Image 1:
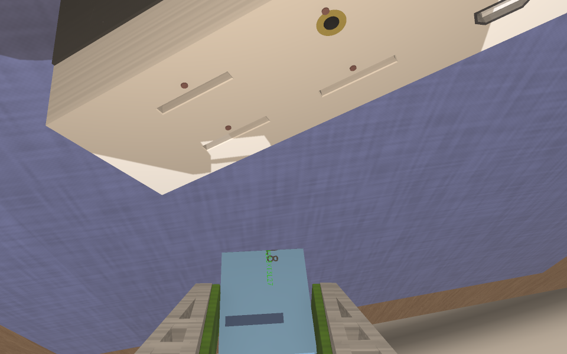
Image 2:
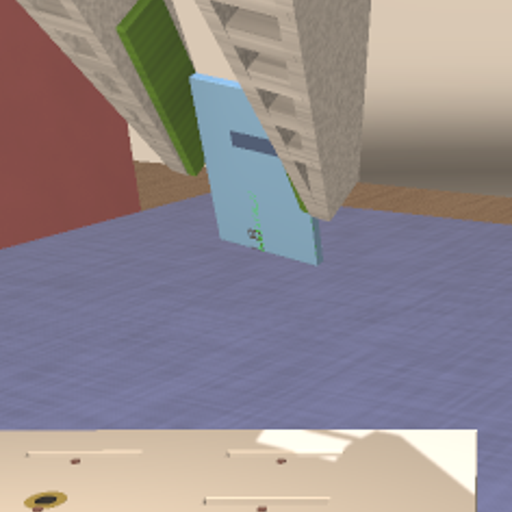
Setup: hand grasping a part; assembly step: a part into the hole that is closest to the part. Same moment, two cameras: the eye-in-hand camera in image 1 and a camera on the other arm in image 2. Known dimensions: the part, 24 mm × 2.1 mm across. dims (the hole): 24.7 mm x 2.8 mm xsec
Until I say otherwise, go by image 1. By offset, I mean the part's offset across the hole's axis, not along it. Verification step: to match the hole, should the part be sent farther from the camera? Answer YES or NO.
NO
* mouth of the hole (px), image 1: (235, 134)
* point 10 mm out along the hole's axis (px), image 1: (239, 158)
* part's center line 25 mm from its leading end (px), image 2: (251, 124)
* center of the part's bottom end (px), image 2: (271, 250)
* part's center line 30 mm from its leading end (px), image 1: (267, 350)
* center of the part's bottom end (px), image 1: (262, 252)
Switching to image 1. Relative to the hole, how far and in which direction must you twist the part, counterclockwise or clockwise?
Twist it 28.5° counterclockwise.
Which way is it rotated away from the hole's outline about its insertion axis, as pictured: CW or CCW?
CW
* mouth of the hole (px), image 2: (284, 453)
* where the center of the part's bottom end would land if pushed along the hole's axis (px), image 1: (243, 143)
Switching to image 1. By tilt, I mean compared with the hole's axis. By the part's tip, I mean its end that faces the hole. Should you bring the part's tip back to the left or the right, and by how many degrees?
The left, 5.8°
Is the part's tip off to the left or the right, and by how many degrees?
The right, 5.8°
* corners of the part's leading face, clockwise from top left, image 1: (221, 252), (303, 247), (302, 252), (222, 256)
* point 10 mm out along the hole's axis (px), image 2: (280, 409)
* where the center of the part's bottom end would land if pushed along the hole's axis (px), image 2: (290, 442)
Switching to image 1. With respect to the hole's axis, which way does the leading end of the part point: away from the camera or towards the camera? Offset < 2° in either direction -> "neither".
away
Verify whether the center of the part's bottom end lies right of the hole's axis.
yes
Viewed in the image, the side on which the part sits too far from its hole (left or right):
Right
